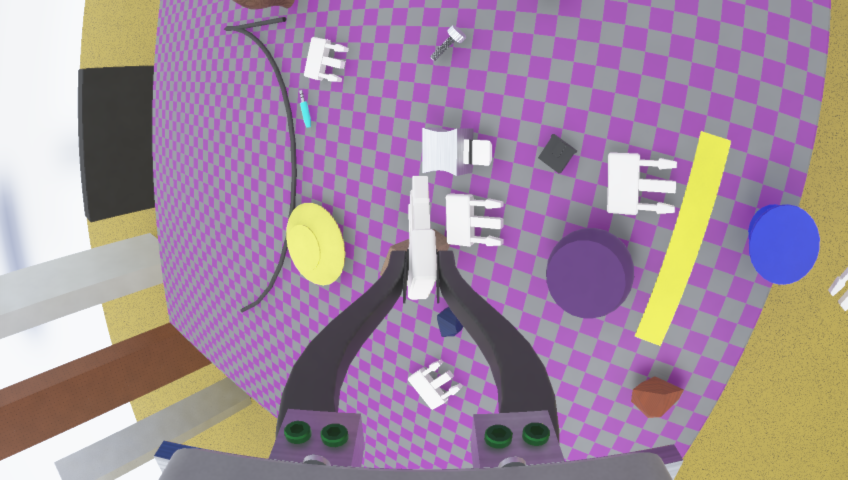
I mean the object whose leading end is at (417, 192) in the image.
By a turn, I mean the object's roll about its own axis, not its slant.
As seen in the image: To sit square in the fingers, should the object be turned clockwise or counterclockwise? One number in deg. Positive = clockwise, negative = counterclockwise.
-6

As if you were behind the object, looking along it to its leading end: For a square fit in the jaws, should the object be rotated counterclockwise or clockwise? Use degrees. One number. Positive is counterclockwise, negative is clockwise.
+6
